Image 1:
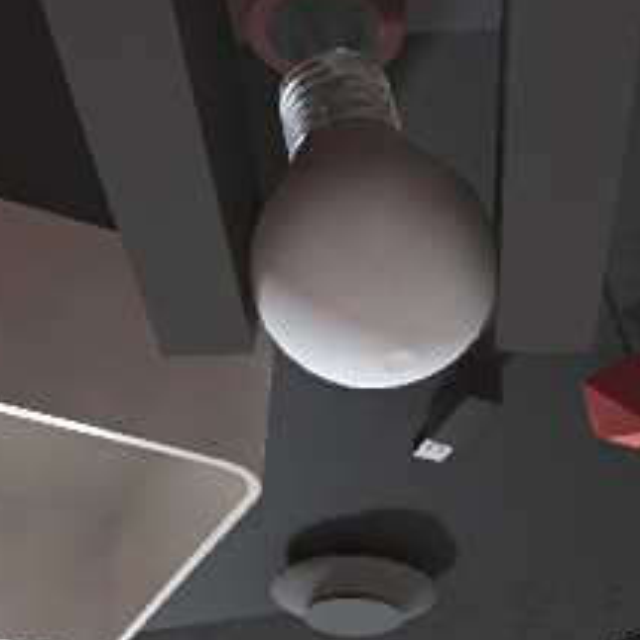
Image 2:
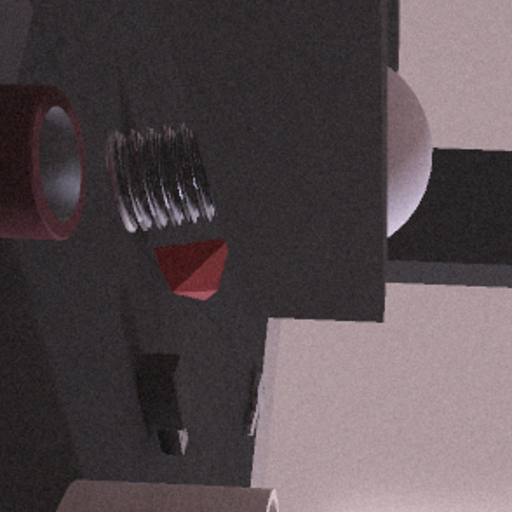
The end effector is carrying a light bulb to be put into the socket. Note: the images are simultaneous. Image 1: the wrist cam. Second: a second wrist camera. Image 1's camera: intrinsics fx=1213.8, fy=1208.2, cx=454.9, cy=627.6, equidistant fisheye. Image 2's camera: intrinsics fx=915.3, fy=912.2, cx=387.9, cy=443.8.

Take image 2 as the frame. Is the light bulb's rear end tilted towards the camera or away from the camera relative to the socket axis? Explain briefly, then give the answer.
If it were straight, the light bulb would be seen about 72° from end-on
It's seen about 80° from end-on
Its rear end leans 80 - 72 = 8° away from the camera, so its leading end points towards the camera
=> Away
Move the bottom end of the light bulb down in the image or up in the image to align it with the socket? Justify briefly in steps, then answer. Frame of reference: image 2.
Leading end at [118, 183], socket at [61, 164]
Gap along the axis ≈ 7.7 mm
Pushed straight in, it lands at [73, 182]
Its miss has a component of 16.8 px down in the image
Scale that way ≈ 6.22 px/mm
Offset = 16.8 / 6.22 = 2.7 mm
=> Up
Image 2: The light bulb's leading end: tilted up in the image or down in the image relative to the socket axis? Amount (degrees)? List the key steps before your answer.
Leading end at [118, 183]
50 mm back along its center line: [407, 143]
If it were straight, that would be at [412, 195]
The difference has a component of 52.2 px up in the image
At about 6.08 px/mm, that's 52.2 / 6.08 = 8.6 mm
Its rear end leans asin(8.6 / 50) = 10° that way, so its leading end points down in the image
=> Down, 10 degrees
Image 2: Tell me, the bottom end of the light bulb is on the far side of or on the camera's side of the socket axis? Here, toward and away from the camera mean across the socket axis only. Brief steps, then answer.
Image 2: leading end at [118, 183], socket at [61, 164]
Image 1: leading end at [331, 88], socket at [324, 29]
Let g be the gap along the axis, d the offset away from image 2's camera, and s the offset downward in image 2
s ≈ 2.7 mm
In image 2 it looks 9.0 mm out along the axis: 0.94 g + 0.35 d = 9.0
In image 1 it looks 2.0 mm across the axis (right is positive): 0.73 d - 0.68 s = 2.0
Solving: g = 7.6 mm, d = 5.3 mm
=> Far side
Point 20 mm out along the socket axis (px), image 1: [315, 115]
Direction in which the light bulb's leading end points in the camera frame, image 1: [-0.21, -0.90, 0.38]
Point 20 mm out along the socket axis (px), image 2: [182, 169]
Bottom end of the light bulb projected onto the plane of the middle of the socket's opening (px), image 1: [335, 56]
